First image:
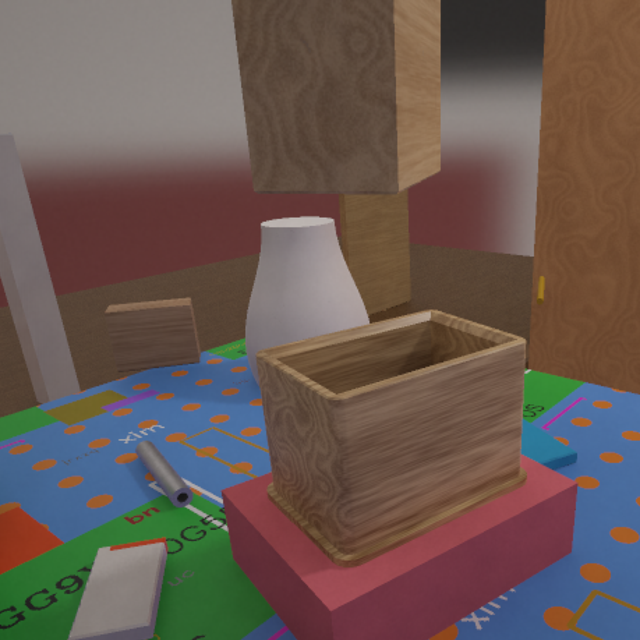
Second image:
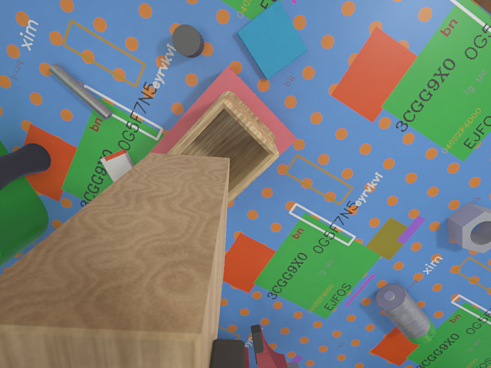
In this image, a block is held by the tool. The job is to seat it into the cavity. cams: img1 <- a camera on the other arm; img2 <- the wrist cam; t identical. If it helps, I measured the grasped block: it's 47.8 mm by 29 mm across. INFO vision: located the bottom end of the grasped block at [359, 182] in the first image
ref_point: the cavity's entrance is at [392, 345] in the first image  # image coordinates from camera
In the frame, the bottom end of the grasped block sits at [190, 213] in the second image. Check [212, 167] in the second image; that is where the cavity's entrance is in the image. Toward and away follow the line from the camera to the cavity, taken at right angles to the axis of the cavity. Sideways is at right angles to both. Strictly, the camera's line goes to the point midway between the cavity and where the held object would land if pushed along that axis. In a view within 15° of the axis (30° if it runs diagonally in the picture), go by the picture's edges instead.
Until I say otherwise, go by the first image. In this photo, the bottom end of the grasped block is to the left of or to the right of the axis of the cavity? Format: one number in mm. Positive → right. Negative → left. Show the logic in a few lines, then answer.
Leading end at [359, 182], cavity at [392, 345]
Gap along the axis ≈ 41.1 mm
Pushed straight in, it lands at [370, 354]
Its miss has a component of 22.5 px left
Scale that way ≈ 3.91 px/mm
Offset = 22.5 / 3.91 = 5.8 mm
Answer: -5.8
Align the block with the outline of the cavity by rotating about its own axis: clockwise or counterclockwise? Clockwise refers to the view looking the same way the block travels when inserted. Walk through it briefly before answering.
Across its leading end, its midline runs from [301, 182] to [420, 182]
Matched to the cavity, that would run from [328, 178] to [395, 186]
So it's rolled about 41° counterclockwise
Answer: Clockwise
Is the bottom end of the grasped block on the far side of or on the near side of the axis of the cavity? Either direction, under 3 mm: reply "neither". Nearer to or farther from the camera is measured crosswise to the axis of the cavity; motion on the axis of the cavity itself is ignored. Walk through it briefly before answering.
The first image: leading end at [359, 182], cavity at [392, 345]
The second image: leading end at [190, 213], cavity at [212, 167]
Let g be the gap along the axis, d the offset away from the first image's camera, and s the offset to the right in the first image
s ≈ -5.8 mm
In the first image it looks 36.9 mm out along the axis: 0.95 g + 0.32 d + 0.01 s = 36.9
In the second image it looks 20.3 mm out along the axis: 0.3 g - 0.79 d - 0.54 s = 20.3
Solving: g = 41.0 mm, d = -6.2 mm
Answer: Near side
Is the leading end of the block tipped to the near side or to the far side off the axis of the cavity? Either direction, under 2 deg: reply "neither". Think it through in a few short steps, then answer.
Leading end at [359, 182]
30 mm back along its center line: [352, 27]
If it were straight, that would be at [350, 28]
The difference has a component of 0.3 px to the near side
At about 0.72 px/mm, that's 0.3 / 0.72 = 0.4 mm
Its back end leans asin(0.4 / 30) = 1° that way, so its leading end points to the far side
Answer: neither
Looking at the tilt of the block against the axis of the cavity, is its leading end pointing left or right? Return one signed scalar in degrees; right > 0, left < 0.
-1
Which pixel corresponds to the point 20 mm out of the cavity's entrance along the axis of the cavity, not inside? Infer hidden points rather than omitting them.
[388, 268]
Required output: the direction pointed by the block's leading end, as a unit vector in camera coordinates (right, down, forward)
[0.02, 0.91, 0.41]
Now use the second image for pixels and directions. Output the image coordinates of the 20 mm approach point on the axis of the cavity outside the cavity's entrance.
[207, 179]
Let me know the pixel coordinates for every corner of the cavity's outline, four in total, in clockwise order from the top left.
[223, 108], [269, 154], [202, 218], [156, 179]
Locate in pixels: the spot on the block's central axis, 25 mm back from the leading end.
[176, 248]
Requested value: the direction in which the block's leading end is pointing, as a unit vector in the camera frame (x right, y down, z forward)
[-0.01, -0.35, 0.94]
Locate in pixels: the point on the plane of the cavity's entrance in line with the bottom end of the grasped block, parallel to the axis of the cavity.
[204, 179]
